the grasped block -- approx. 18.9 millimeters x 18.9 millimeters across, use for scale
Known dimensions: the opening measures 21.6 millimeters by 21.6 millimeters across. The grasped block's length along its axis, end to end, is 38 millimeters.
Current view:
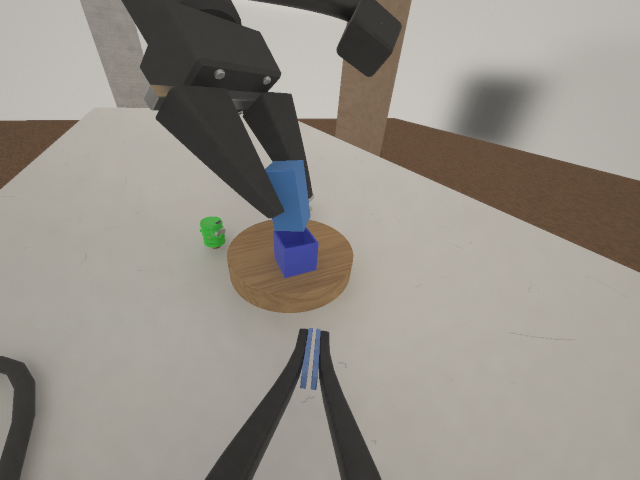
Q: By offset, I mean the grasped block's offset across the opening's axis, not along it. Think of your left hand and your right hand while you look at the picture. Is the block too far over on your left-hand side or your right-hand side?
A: It's too far over on the left-hand side.
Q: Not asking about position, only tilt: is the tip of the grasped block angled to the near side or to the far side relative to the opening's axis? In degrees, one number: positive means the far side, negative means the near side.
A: -2
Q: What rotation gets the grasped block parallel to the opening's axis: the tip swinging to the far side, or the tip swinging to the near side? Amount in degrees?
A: 2° to the far side
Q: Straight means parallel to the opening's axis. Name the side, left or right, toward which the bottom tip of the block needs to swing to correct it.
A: left
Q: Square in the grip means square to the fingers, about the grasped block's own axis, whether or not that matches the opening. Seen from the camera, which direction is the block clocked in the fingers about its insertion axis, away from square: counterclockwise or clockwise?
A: counterclockwise
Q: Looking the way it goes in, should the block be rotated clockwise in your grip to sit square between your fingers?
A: Yes
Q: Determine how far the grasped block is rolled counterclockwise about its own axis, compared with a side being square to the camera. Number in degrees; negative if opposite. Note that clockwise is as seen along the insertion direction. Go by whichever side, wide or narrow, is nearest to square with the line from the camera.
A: -21
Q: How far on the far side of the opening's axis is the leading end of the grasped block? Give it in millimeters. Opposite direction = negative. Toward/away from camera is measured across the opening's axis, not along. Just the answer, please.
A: -4.1
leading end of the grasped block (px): x=293, y=223
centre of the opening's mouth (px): x=295, y=236
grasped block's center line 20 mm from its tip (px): x=288, y=195
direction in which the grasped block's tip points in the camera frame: [0.10, 0.83, 0.55]
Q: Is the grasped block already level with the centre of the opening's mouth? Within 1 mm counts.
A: no
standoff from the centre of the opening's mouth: 12.6 mm
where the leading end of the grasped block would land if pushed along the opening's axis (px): x=293, y=239
